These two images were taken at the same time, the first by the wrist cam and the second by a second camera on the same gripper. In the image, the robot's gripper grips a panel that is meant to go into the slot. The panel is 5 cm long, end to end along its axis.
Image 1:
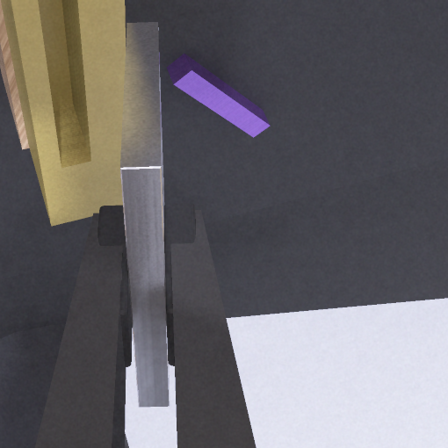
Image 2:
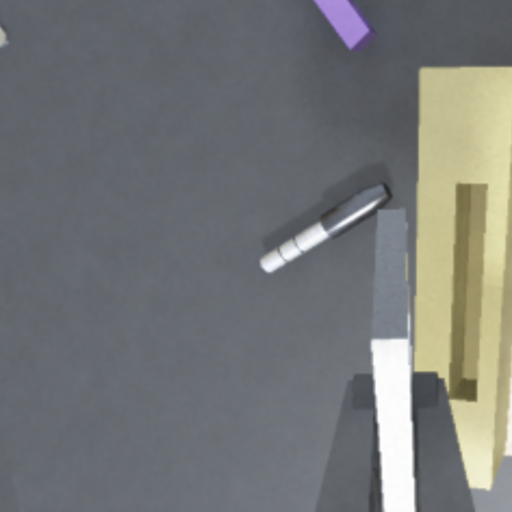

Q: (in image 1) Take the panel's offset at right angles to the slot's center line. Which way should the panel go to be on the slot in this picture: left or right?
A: left
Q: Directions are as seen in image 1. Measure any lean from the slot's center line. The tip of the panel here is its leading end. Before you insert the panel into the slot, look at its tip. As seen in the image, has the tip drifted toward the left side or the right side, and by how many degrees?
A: The right side, 12 degrees
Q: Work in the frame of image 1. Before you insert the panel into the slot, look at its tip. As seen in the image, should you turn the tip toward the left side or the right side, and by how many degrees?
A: The left side, 12 degrees
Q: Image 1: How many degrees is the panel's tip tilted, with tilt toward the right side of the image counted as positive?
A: 12°
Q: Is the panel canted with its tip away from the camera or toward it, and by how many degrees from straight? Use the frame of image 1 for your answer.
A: Tip away from the camera, 23°
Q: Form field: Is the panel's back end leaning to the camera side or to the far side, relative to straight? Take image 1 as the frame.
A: The back end leans 23° to the camera side.
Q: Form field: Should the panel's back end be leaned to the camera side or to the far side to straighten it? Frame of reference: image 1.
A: The back end should be leaned 23° to the far side.
